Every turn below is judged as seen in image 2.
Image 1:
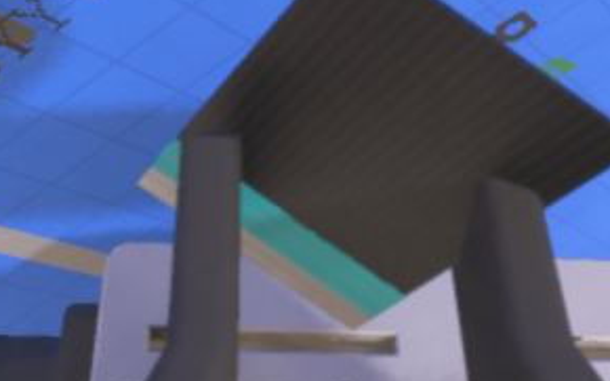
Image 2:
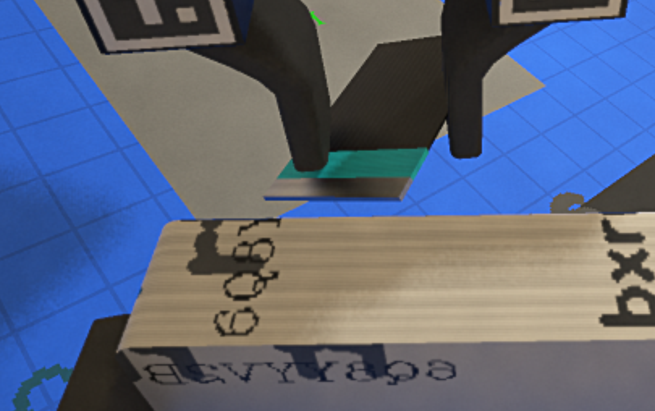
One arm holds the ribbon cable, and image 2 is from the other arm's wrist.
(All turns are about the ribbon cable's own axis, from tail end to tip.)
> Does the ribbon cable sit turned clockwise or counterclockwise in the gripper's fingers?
Counterclockwise
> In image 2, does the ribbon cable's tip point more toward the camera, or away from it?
Toward
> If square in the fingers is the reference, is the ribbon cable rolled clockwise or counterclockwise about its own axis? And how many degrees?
23.0° counterclockwise
